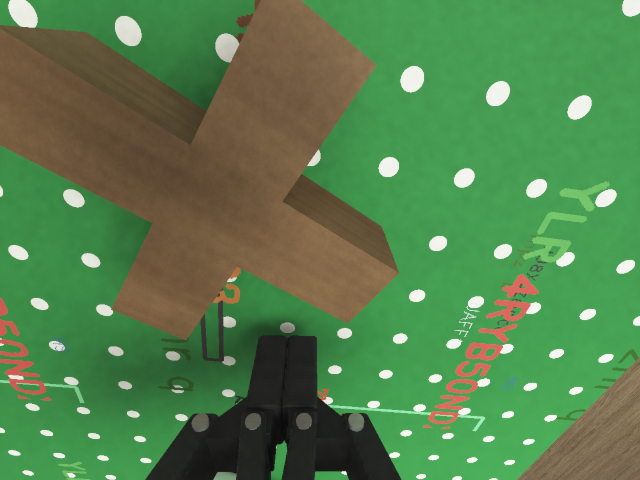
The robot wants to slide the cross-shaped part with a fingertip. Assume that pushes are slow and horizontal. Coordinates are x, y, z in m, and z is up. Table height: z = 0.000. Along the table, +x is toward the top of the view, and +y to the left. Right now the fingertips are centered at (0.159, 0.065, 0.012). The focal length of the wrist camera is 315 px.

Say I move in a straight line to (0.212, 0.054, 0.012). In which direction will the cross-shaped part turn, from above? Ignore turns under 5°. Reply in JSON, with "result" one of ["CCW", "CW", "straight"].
{"result": "CCW"}

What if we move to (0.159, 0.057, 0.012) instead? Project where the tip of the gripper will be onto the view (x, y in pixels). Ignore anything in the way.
(310, 354)

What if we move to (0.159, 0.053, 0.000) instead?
(318, 332)
